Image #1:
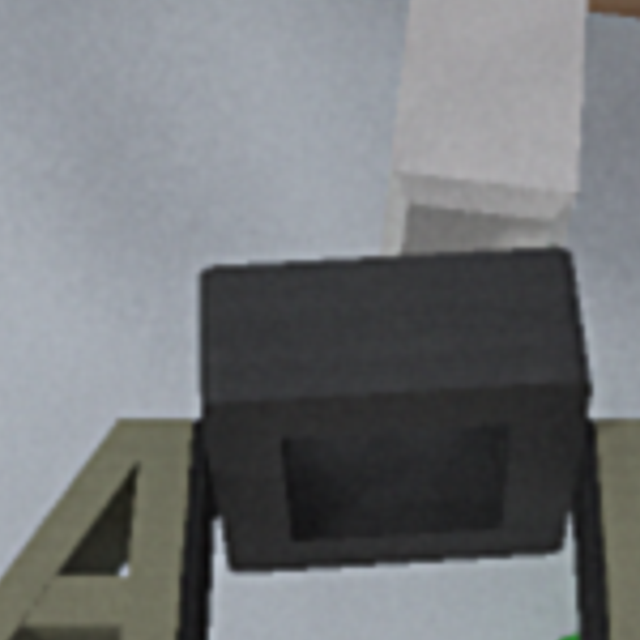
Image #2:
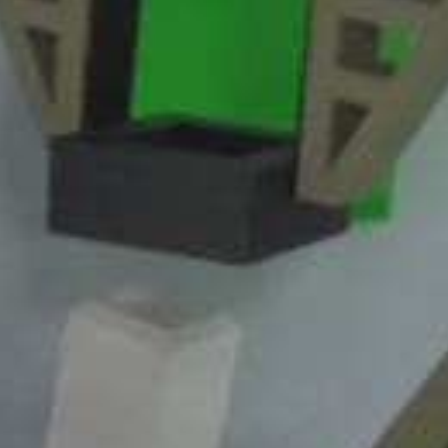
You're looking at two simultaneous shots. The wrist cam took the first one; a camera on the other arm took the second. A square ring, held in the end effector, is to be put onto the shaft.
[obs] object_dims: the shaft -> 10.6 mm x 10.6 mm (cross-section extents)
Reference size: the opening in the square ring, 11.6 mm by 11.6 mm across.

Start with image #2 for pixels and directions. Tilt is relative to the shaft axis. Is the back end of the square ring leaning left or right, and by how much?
Left, 7°

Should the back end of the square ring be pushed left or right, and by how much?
Right, 7°

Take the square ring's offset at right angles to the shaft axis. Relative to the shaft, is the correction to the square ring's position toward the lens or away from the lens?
Away from the lens

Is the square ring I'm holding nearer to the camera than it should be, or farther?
It's nearer than it should be.

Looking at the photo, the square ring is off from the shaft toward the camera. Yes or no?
Yes

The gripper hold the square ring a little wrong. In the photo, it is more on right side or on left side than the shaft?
Right side

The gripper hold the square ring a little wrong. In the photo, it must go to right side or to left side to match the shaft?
Left side

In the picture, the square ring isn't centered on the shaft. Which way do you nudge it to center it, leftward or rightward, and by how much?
Leftward, 2.5 mm

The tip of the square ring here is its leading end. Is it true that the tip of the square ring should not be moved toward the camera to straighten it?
Yes

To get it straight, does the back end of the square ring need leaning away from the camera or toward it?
Toward the camera

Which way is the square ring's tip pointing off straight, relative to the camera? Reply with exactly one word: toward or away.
toward
